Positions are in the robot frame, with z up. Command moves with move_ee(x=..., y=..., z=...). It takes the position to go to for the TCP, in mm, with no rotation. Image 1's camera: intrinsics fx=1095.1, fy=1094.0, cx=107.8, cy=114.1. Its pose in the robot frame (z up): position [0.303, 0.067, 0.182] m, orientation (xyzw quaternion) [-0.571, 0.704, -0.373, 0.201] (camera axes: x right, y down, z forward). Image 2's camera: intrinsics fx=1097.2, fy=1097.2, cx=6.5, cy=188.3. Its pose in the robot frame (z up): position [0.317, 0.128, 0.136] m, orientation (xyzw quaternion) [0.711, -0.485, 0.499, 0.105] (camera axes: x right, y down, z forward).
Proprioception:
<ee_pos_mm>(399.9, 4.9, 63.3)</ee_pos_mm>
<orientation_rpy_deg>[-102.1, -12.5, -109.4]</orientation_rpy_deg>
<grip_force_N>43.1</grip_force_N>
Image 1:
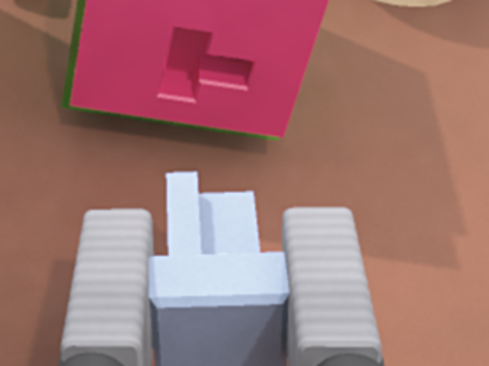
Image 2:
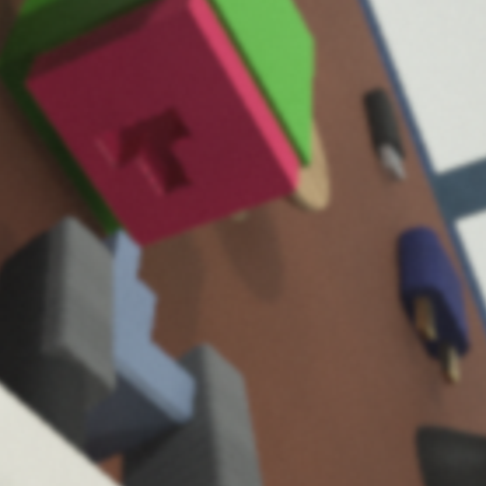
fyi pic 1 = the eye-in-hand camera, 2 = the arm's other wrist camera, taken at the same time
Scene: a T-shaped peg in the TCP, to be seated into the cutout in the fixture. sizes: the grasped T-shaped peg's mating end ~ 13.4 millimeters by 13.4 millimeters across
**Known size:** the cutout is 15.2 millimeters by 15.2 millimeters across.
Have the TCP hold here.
move_ee(x=399.9, y=4.9, z=63.3)
